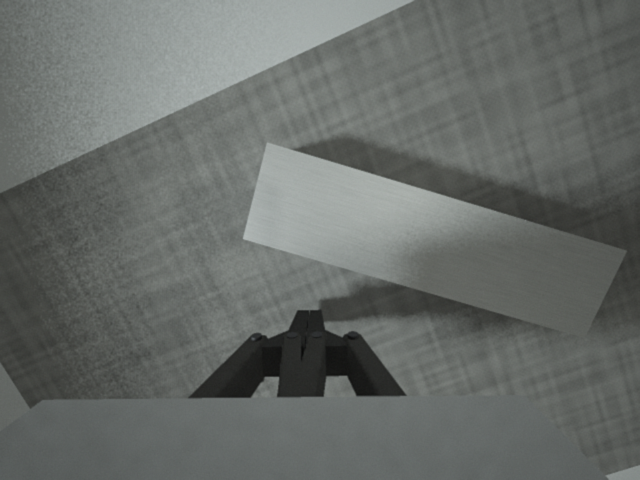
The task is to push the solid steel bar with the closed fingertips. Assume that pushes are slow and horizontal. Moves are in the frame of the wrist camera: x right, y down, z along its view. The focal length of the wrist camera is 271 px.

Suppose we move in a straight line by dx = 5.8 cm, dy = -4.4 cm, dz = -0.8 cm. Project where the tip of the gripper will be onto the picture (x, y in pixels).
(422, 239)

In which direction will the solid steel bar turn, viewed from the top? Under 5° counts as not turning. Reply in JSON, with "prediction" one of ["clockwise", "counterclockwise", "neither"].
{"prediction": "neither"}

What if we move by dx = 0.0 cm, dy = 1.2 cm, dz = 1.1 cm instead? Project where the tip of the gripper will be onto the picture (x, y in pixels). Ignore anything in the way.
(310, 336)

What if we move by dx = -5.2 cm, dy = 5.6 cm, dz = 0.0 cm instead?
(213, 425)
